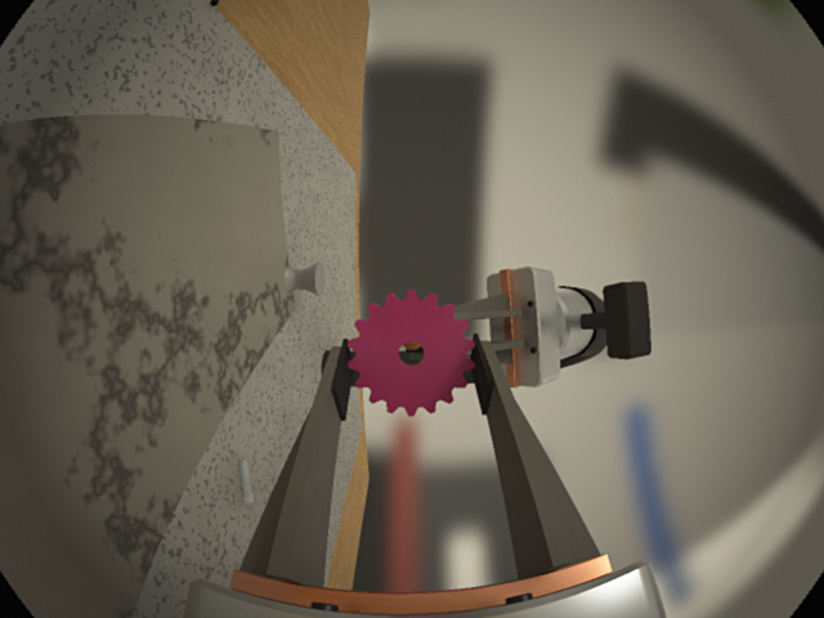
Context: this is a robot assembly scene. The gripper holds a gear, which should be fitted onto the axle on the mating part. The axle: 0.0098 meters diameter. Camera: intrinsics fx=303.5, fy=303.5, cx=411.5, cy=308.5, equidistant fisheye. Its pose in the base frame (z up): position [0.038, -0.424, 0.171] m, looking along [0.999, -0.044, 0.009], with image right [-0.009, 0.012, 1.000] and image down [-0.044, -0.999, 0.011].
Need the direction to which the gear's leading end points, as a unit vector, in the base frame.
[1.00, -0.04, 0.00]
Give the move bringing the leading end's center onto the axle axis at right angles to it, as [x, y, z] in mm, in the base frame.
[0.8, 5.1, -1.5]
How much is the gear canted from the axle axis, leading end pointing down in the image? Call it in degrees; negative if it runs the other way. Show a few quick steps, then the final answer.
Leading end at (411, 352)
10 mm back along its center line: (411, 356)
If it were straight, that would be at (408, 354)
The difference has a component of 2.0 px down in the image
At about 2.67 px/mm, that's 2.0 / 2.67 = 0.7 mm
Its tail end leans asin(0.7 / 10) = 4° that way, so its leading end points up in the image
Final answer: -4
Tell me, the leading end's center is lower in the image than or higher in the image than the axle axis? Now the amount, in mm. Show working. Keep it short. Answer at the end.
Leading end at (411, 352), axle at (411, 338)
Gap along the axis ≈ 13.1 mm
Pushed straight on, it lands at (415, 350)
Its miss has a component of 11.5 px down in the image
Scale that way ≈ 2.23 px/mm
Offset = 11.5 / 2.23 = 5.2 mm
Final answer: 5.2 mm lower
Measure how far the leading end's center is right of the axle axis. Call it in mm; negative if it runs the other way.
+1.5
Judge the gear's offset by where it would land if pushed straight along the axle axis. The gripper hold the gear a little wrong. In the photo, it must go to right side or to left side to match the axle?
Left side
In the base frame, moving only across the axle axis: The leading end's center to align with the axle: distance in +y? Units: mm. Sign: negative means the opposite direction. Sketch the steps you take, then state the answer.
Move right ≈ -1.5 mm, along [-0.13, 0.03, 0.99]
Move down in the image ≈ -5.1 mm, along [-0.11, -0.99, 0.01]
y: -1.5 × 0.03 + -5.1 × -0.99 = 5.0 mm
Final answer: +5.0
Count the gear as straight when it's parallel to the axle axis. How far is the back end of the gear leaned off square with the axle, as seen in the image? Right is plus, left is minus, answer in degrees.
7°
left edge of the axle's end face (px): (400, 338)
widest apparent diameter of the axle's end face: 22 px
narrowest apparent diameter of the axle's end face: 22 px
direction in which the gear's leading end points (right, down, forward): [-0.01, -0.01, 1.00]
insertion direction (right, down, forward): [0.12, 0.07, 0.99]
